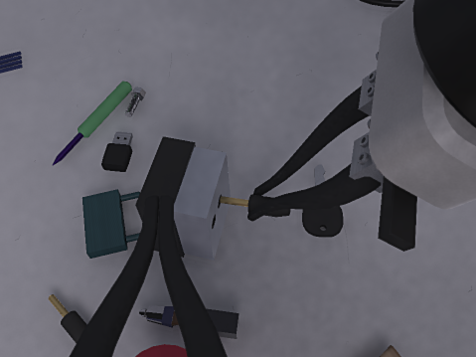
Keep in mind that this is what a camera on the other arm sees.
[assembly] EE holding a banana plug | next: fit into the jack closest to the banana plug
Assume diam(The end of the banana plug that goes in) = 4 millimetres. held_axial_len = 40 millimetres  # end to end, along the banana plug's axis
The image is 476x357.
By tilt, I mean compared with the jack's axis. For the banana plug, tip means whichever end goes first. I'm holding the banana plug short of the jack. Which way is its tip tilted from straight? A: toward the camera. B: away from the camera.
B
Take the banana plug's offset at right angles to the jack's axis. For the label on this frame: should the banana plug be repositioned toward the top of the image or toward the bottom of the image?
Bottom
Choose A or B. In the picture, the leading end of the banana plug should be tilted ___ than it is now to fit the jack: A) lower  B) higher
B
